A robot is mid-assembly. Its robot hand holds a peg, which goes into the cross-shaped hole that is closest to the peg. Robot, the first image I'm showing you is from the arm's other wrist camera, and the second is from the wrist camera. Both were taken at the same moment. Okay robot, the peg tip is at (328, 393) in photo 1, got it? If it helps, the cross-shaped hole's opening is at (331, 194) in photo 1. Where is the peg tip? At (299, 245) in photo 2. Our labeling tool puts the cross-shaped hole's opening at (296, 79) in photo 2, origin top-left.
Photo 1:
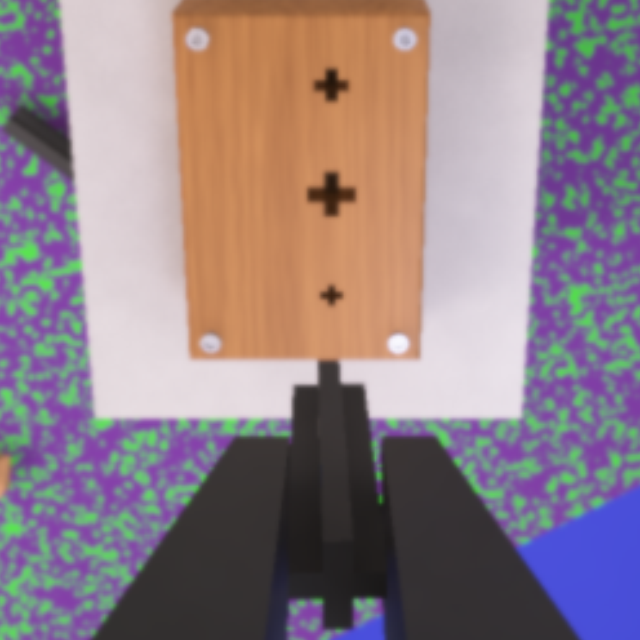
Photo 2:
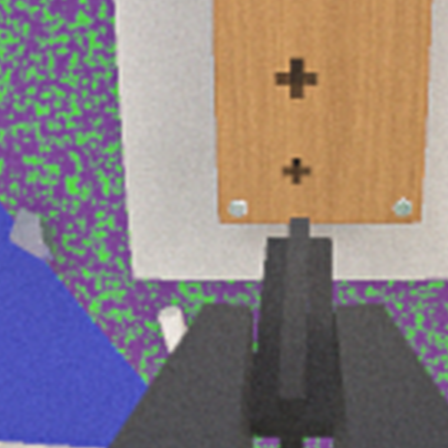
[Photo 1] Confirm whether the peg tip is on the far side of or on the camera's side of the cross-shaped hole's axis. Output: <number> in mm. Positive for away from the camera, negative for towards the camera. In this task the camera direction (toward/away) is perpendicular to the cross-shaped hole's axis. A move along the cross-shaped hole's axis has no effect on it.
-2.5
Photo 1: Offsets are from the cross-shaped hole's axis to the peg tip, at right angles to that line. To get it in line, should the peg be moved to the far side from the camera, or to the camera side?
To the far side from the camera, 2.5 mm.
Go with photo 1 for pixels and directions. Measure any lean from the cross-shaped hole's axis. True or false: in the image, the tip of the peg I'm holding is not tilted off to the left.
False
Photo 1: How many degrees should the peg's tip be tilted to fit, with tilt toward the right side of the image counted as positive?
2°
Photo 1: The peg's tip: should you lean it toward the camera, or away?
toward
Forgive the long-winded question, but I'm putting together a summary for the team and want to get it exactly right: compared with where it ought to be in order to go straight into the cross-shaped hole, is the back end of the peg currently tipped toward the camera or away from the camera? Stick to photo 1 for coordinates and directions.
Toward
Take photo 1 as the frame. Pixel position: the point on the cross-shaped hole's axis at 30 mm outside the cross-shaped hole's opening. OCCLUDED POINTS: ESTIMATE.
(331, 249)
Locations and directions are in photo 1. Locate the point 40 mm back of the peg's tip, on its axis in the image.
(337, 576)
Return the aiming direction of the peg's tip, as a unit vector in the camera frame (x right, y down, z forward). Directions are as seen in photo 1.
[-0.03, -0.23, 0.97]
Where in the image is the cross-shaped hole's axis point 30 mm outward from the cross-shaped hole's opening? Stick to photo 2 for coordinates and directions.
(297, 117)
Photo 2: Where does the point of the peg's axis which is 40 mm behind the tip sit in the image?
(291, 421)
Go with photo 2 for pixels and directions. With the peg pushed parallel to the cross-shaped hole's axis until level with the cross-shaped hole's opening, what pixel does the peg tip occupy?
(297, 88)
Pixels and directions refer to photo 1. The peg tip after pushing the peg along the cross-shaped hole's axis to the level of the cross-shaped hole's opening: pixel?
(331, 183)
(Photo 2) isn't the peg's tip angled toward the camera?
yes
